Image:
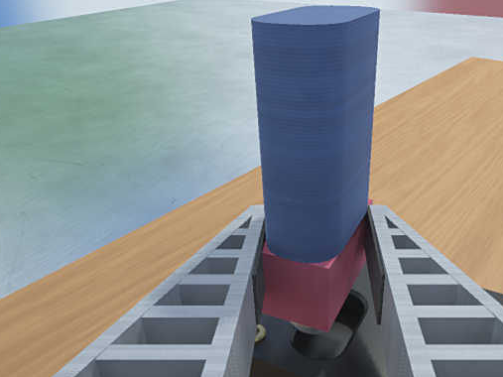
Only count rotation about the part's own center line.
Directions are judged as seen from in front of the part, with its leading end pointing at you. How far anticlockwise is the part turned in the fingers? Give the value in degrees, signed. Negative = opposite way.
22
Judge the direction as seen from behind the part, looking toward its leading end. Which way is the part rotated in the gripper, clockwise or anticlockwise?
clockwise
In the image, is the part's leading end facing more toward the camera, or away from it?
away
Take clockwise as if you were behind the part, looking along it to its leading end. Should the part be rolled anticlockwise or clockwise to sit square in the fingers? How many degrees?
22 degrees anticlockwise
